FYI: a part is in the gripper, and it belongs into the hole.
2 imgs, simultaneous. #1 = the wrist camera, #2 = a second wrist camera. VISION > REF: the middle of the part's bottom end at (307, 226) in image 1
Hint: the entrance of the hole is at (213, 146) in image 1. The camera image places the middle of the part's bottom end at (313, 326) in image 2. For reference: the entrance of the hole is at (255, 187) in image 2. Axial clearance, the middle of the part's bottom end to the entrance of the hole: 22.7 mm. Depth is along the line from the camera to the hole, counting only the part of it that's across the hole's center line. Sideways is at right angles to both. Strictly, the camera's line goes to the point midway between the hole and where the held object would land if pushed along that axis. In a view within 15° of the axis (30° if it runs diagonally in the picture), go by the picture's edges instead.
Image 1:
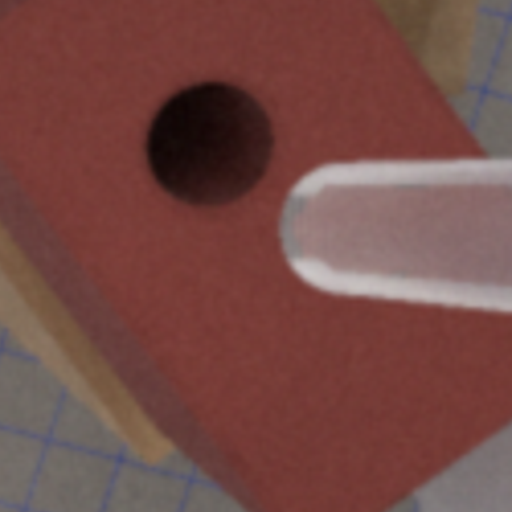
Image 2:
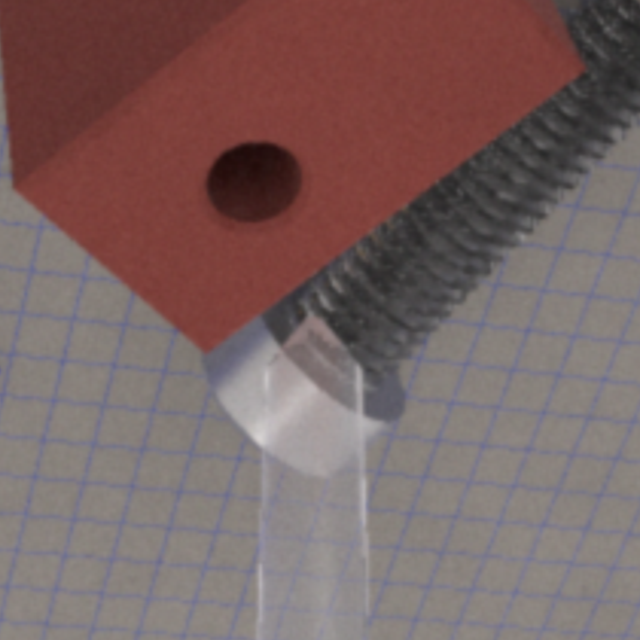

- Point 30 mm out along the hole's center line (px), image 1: (344, 213)
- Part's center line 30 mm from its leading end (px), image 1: (480, 233)
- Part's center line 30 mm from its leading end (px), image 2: (313, 559)
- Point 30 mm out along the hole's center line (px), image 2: (303, 380)
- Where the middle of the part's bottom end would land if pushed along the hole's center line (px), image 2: (276, 184)
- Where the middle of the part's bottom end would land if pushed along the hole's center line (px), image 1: (212, 174)

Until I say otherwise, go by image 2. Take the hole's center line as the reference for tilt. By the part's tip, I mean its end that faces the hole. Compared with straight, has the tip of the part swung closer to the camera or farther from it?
farther

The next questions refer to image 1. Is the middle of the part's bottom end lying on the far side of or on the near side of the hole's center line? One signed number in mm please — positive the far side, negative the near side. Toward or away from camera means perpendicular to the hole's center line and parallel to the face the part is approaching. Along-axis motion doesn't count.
1.0

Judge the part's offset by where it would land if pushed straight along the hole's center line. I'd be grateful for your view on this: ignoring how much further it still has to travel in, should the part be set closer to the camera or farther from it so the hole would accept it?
closer
